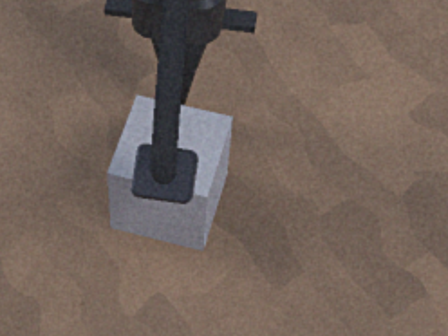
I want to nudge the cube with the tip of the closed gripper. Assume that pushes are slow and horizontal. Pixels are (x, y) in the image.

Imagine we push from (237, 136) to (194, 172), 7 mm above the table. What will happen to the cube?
It slides along with almost no turn.
